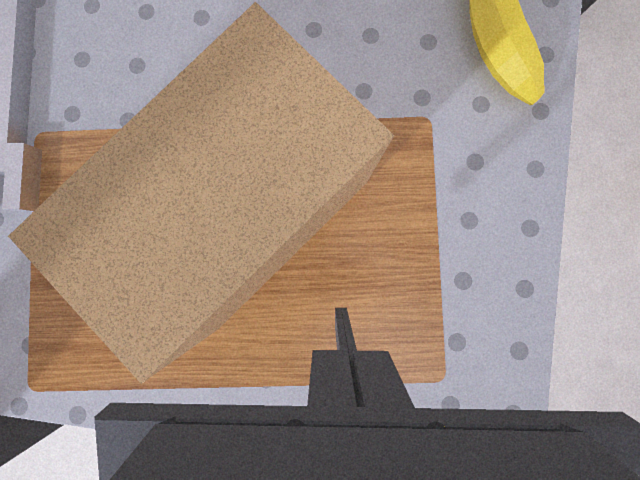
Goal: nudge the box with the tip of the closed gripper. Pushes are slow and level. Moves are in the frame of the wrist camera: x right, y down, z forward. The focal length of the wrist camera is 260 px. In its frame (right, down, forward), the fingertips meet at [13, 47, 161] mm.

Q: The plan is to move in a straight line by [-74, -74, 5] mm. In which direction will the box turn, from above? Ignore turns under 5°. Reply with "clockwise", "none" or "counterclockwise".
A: none

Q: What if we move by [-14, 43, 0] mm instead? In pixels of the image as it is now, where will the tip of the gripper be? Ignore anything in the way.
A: [317, 385]

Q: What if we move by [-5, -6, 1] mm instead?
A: [332, 306]

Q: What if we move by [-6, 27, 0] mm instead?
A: [331, 360]

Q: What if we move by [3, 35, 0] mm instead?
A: [345, 373]

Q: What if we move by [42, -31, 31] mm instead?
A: [394, 261]

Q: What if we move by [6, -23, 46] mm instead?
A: [344, 270]

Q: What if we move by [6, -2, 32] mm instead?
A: [345, 300]

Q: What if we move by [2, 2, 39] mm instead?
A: [339, 304]
